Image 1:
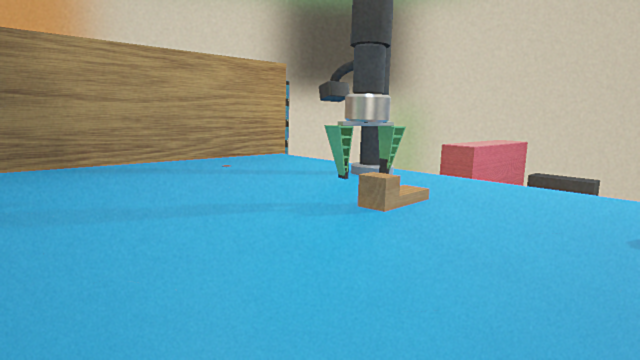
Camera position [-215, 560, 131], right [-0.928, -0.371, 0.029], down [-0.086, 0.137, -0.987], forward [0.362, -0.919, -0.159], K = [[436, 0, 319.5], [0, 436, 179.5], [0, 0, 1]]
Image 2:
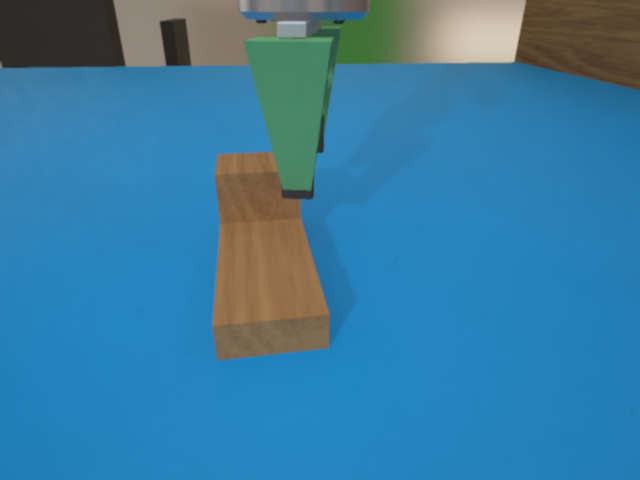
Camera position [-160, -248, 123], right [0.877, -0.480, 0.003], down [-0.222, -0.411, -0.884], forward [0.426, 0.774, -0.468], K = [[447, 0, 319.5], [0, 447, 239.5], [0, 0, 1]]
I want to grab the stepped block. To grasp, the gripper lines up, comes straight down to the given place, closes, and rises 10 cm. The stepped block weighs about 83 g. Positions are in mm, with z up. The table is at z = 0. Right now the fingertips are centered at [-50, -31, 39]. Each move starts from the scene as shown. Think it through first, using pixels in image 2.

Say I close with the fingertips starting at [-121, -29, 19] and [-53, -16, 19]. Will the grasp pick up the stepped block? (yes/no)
Open fingertips: [183, 228] and [290, 196]
Their height above the table: 19 mm
Way in: a finger hits the stepped block at [284, 151].
Answer: no

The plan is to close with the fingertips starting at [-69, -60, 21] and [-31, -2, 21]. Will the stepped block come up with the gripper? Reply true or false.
Open fingertips: [299, 226] and [311, 179]
Their height above the table: 21 mm
Way in: clear.
The fingers overlap it by 24 mm from their tips.
They only catch its edge, so the first finger pushes it aside.
Answer: false

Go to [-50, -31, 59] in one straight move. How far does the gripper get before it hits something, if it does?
Path of the gripper's tip: [305, 171] to [305, 135]
Height above the table: 39 mm to 59 mm
Nothing is in the way.
Answer: All the way
